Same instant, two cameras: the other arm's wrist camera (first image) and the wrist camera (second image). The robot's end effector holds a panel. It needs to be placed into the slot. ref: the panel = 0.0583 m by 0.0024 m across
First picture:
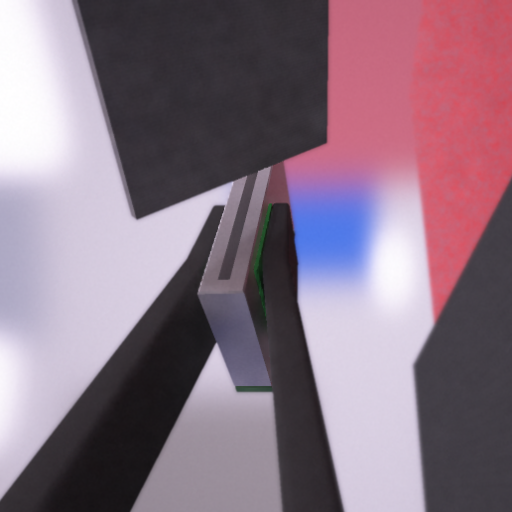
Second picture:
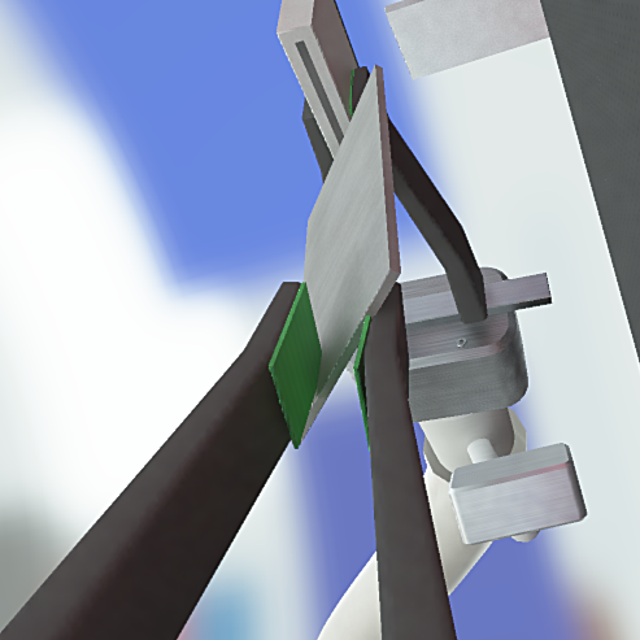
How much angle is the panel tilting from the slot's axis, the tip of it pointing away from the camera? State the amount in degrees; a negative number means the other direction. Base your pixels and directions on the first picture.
-6
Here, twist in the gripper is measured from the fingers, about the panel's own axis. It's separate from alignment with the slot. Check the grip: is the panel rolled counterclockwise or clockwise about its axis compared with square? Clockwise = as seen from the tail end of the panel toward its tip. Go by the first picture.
clockwise
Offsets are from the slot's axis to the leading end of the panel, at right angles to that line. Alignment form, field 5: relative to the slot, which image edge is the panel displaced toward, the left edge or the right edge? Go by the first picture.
Right edge
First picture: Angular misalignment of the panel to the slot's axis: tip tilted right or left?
left
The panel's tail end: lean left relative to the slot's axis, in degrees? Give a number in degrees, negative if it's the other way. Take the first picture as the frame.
-7
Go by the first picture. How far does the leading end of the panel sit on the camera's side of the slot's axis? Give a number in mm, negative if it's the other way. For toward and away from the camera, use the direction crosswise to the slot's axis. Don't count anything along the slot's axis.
2.6
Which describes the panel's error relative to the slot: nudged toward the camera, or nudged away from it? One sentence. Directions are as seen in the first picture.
It's nudged toward the camera.
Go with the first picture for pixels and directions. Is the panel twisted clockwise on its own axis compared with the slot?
yes
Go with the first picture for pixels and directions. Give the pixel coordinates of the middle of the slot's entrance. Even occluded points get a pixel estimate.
(245, 199)
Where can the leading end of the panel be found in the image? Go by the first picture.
(242, 175)
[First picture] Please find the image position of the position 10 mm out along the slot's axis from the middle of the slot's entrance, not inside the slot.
(237, 167)
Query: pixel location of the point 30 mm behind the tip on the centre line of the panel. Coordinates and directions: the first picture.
(228, 45)
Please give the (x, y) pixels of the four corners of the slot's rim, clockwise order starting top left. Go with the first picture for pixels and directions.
(256, 142), (265, 141), (229, 279), (217, 279)
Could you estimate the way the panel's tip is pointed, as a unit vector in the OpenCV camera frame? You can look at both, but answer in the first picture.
[-0.01, 0.79, 0.61]
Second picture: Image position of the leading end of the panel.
(341, 150)
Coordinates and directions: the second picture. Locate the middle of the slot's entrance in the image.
(336, 127)
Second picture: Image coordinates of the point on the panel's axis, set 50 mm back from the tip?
(340, 246)
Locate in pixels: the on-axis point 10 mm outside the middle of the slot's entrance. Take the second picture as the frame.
(334, 147)
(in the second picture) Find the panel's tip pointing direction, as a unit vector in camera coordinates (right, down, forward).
[-0.10, -0.72, 0.69]
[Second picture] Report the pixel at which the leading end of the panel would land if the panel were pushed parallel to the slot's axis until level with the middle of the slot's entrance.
(342, 132)
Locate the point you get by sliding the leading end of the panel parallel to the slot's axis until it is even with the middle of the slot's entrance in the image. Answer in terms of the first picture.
(249, 204)
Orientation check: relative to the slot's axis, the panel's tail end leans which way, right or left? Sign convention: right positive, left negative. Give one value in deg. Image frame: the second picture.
1
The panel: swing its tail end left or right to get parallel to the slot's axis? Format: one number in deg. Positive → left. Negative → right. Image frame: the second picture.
1
